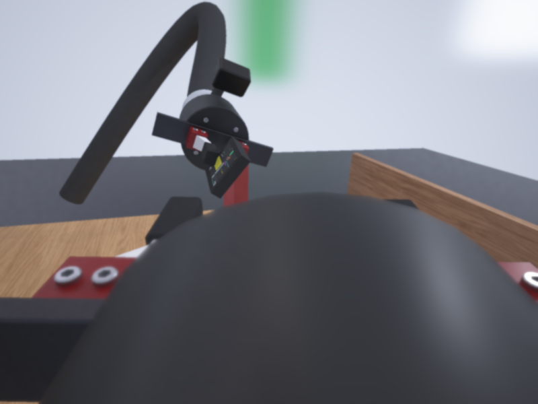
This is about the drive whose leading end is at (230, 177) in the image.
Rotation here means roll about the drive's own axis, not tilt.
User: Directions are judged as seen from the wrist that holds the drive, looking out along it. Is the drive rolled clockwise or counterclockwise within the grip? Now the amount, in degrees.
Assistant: counterclockwise, 19 degrees
